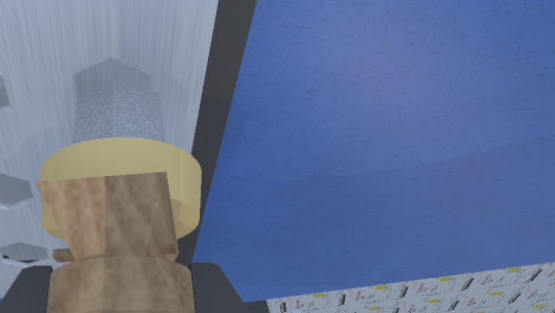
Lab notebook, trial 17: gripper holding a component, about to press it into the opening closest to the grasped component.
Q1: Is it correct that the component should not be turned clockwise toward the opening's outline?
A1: No

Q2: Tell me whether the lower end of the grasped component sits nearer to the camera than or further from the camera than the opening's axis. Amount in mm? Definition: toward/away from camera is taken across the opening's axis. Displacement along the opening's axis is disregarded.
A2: 8.6 mm nearer

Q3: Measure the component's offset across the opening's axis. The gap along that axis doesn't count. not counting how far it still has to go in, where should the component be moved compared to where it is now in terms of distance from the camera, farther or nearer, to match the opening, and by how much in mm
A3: farther, 8.6 mm

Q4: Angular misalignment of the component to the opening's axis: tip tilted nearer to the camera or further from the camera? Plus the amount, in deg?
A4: 9 degrees nearer

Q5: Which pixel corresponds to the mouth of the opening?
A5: (111, 92)

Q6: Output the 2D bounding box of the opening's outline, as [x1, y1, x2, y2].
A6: [74, 62, 147, 118]

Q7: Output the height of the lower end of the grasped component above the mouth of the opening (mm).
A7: 16.1

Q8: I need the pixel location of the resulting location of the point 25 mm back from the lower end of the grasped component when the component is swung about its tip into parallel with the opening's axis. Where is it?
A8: (121, 177)

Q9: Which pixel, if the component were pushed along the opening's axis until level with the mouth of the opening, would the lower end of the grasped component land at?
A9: (120, 74)
